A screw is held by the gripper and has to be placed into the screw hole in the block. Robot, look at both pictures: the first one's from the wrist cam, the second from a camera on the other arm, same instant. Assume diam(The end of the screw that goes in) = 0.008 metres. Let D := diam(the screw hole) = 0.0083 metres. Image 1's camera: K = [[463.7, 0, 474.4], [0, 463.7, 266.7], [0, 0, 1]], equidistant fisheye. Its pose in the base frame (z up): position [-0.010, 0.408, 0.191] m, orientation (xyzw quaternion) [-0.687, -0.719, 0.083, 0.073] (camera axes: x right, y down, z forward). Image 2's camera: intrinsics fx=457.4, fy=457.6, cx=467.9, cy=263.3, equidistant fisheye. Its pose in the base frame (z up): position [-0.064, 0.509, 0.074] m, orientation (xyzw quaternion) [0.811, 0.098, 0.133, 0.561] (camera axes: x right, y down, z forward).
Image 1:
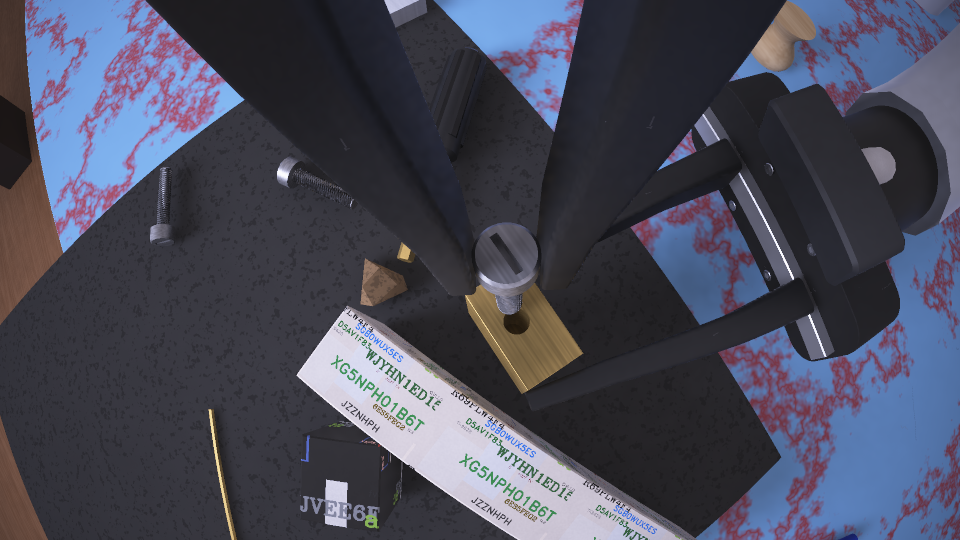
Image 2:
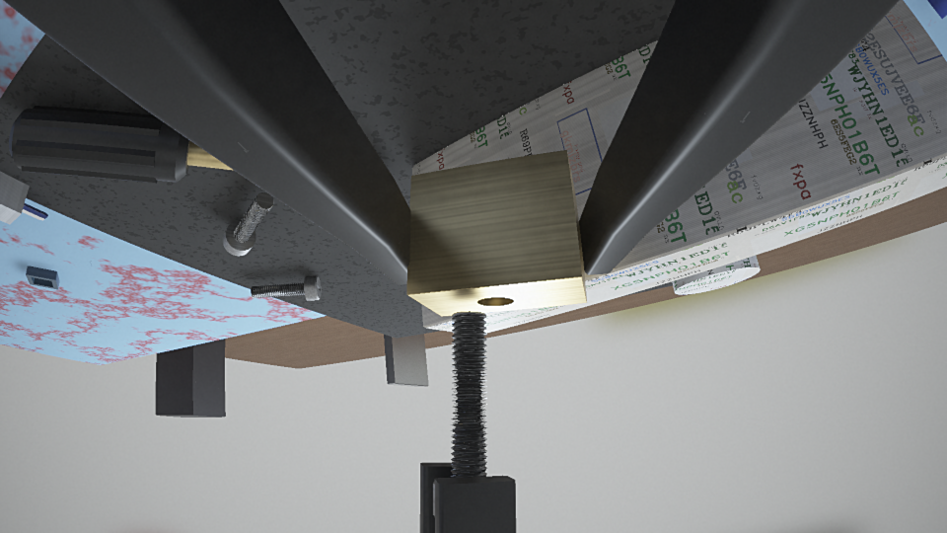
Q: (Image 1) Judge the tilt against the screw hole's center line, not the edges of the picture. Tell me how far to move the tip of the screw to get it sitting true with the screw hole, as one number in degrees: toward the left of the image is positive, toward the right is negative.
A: 3°
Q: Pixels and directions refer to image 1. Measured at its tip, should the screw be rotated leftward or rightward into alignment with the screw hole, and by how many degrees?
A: Leftward, 3°
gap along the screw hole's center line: 2.5 mm
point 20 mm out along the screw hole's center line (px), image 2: (498, 392)
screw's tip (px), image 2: (469, 314)
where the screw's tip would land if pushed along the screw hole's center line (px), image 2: (469, 303)
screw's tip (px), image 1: (509, 302)
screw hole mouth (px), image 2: (495, 301)
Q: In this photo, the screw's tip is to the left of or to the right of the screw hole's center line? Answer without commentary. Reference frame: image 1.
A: left
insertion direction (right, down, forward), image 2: [-0.01, -0.94, 0.34]
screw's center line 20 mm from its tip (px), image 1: (508, 284)
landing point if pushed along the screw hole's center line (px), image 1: (509, 304)
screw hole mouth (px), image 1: (516, 321)
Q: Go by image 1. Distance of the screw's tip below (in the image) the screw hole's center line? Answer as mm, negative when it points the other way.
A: -5.5
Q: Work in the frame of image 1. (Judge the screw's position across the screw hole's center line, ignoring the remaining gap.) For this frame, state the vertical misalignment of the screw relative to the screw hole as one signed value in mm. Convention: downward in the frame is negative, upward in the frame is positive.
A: +5.5 mm
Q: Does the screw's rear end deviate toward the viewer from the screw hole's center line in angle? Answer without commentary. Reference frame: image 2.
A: no
